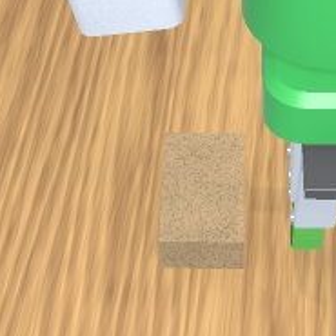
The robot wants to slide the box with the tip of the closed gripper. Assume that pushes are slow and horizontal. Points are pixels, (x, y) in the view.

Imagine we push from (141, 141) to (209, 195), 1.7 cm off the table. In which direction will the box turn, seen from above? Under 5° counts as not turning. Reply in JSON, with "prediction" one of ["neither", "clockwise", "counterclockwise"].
{"prediction": "clockwise"}
